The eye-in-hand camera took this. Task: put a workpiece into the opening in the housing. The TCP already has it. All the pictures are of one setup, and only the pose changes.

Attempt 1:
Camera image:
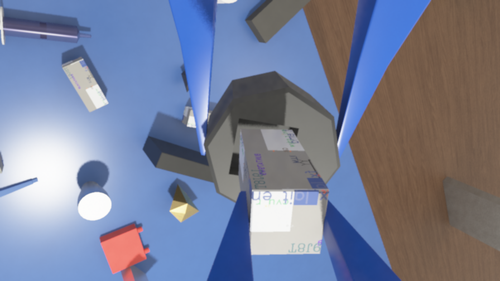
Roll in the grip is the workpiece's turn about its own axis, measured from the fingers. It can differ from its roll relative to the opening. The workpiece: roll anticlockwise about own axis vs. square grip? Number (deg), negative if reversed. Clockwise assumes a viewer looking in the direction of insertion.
-3
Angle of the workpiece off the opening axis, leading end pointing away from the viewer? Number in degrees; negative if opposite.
-2
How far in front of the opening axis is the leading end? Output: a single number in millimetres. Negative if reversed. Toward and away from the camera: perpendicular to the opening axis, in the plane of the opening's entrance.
3.4
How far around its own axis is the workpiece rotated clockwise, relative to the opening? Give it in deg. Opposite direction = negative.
-8
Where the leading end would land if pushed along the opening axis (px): (262, 145)
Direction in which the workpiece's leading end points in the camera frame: [-0.09, -0.35, 0.93]
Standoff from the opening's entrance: 10.5 mm

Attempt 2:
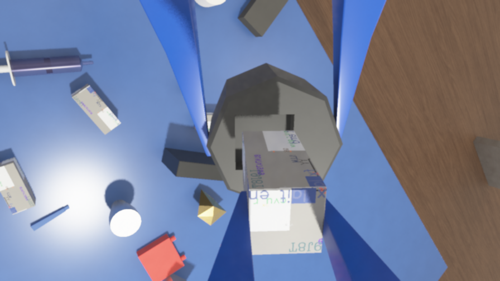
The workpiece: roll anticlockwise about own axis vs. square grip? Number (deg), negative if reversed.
0
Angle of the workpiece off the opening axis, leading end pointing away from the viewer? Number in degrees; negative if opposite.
0
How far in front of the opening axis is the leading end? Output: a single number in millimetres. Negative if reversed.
0.0
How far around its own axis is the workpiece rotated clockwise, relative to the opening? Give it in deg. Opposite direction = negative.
0
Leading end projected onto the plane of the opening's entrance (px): (264, 142)
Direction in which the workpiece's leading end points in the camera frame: [-0.06, -0.33, 0.94]
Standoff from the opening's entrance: 16.3 mm

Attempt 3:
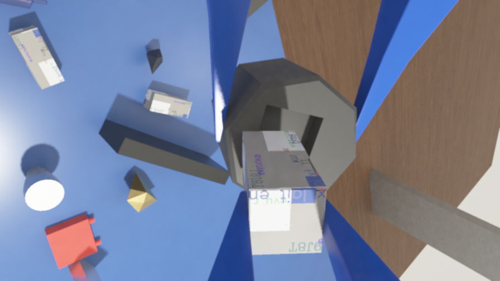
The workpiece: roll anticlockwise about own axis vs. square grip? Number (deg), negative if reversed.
0
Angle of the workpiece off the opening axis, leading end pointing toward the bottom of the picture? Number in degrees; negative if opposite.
3
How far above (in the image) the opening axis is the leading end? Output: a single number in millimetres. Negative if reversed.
-4.3
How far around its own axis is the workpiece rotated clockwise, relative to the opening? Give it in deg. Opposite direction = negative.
-16
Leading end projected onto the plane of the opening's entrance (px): (265, 150)
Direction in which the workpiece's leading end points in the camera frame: [-0.06, -0.33, 0.94]
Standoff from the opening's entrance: 4.8 mm

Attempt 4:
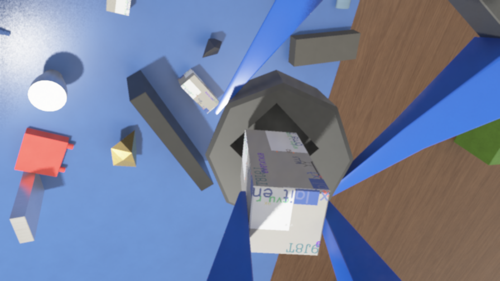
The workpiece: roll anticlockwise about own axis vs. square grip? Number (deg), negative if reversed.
-5
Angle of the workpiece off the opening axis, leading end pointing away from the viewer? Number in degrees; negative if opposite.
-2
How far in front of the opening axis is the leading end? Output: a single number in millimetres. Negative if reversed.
-2.5
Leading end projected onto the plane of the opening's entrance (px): (267, 153)
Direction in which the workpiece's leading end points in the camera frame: [-0.06, -0.33, 0.94]
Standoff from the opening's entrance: 2.3 mm
